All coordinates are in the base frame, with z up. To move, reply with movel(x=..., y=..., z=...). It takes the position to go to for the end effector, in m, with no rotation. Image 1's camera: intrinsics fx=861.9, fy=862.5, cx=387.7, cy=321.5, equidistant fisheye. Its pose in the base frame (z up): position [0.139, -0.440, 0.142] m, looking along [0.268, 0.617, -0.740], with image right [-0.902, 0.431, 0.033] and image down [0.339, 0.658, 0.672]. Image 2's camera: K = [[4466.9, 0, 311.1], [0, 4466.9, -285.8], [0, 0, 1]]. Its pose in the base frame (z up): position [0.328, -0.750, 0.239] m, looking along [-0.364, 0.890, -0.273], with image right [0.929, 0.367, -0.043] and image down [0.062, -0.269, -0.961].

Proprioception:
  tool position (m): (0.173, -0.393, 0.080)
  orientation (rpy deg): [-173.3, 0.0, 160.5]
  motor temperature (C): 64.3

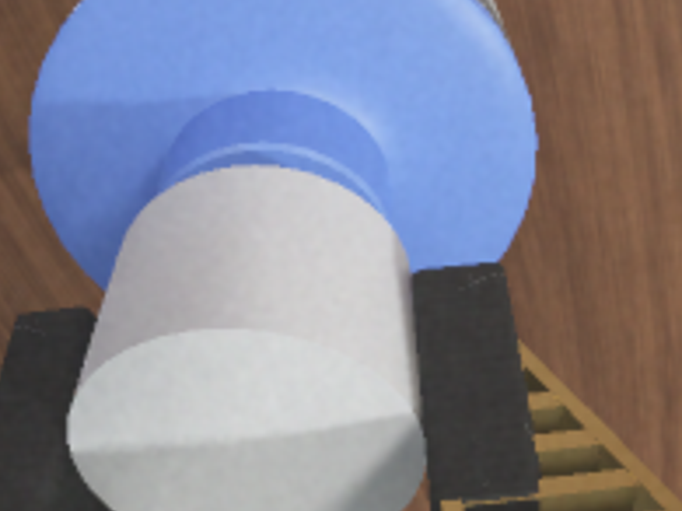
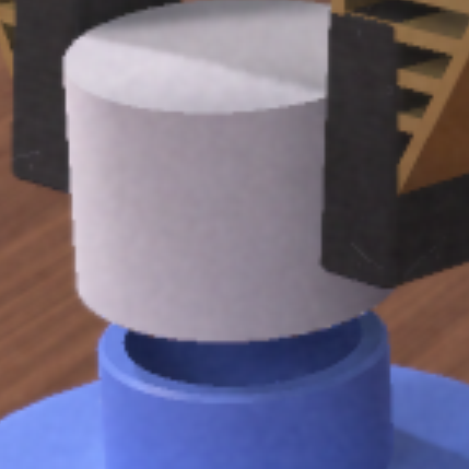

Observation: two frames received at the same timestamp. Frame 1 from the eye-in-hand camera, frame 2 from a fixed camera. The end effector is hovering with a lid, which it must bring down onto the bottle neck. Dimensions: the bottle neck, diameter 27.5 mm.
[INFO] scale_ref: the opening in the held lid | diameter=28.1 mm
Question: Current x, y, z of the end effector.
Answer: (0.173, -0.393, 0.080)

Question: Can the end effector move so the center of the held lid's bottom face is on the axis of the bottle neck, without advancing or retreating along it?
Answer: movel(x=0.173, y=-0.393, z=0.080)

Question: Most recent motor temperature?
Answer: 64.3 C

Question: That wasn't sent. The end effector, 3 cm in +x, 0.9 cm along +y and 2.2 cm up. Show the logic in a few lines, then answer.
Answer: Now at (0.173, -0.393, 0.080)
Move by (0.030, 0.009, 0.022)
x: 0.173 + 0.030 = 0.203
y: -0.393 + 0.009 = -0.384
z: 0.080 + 0.022 = 0.102
Final answer: movel(x=0.203, y=-0.384, z=0.102)
